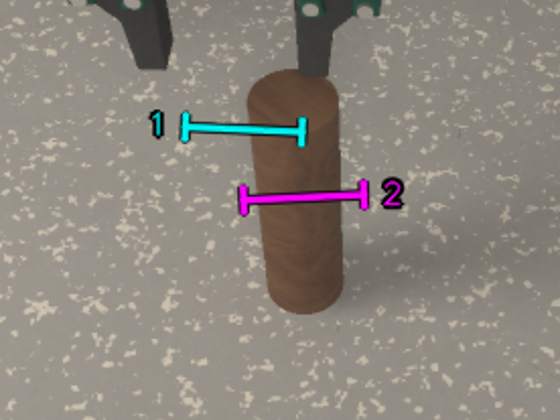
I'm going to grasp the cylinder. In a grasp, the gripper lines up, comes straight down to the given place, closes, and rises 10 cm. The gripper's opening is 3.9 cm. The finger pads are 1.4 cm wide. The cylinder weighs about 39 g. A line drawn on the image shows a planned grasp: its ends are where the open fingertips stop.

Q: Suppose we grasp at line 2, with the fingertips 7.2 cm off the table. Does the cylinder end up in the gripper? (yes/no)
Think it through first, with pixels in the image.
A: Open fingertips: (243, 200) and (363, 194)
Way in: clear.
The fingers overlap it by 2.7 cm from their tips.
They only catch its edge, so the first finger pushes it aside.
Answer: no
